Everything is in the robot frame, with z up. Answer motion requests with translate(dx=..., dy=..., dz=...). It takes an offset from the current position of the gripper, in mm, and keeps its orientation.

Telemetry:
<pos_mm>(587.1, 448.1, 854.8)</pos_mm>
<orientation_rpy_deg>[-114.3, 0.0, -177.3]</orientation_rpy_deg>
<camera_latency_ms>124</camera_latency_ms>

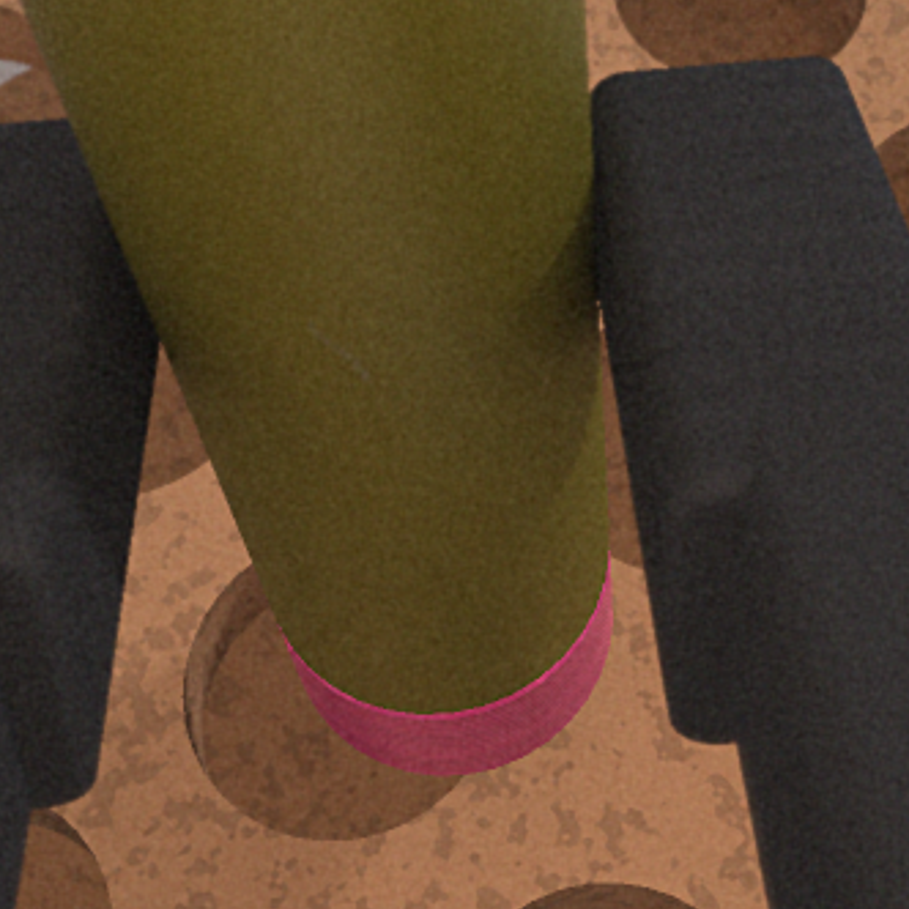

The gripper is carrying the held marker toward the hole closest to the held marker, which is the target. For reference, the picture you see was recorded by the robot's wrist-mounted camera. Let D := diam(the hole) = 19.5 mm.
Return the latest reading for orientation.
[-114.3, 0.0, -177.3]

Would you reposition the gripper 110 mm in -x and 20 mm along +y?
translate(dx=-110.0, dy=20.0, dz=0.0)
